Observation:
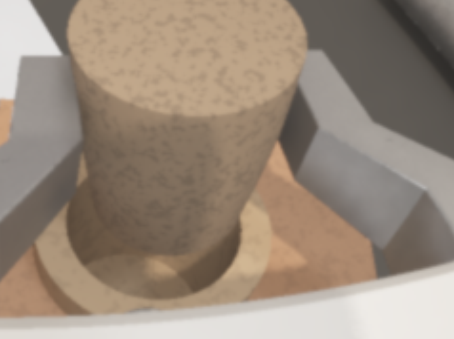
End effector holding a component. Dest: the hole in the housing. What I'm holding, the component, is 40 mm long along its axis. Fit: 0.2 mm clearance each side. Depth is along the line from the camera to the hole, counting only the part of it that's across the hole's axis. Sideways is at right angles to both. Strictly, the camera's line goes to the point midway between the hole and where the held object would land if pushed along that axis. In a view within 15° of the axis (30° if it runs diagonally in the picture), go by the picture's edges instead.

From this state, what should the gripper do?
Tilt the component's upper end 4° to the right, pivoting on its lower end. Move the component 0.9 mm to the left and 4.5 mm toward the viewer. Then guide it straight in.
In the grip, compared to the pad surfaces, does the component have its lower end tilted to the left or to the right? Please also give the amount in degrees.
Right, 6°
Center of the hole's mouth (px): (155, 222)
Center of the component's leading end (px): (168, 190)
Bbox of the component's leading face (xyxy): [92, 134, 243, 255]
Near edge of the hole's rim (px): (132, 296)
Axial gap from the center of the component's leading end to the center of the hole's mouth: 4.7 mm
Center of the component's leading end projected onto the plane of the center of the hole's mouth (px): (164, 205)
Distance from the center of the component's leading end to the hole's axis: 4.6 mm
